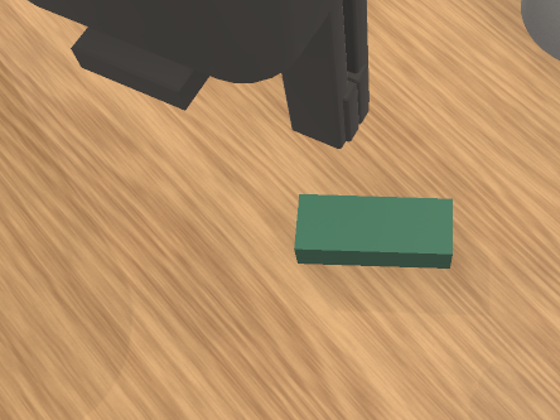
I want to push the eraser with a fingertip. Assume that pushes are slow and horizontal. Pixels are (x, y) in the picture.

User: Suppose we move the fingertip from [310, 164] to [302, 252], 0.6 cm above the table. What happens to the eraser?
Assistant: It slides, and turns counterclockwise by about 45° (seen from above).

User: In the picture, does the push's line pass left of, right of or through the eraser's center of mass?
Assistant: Left of it

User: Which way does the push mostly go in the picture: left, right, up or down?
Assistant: down
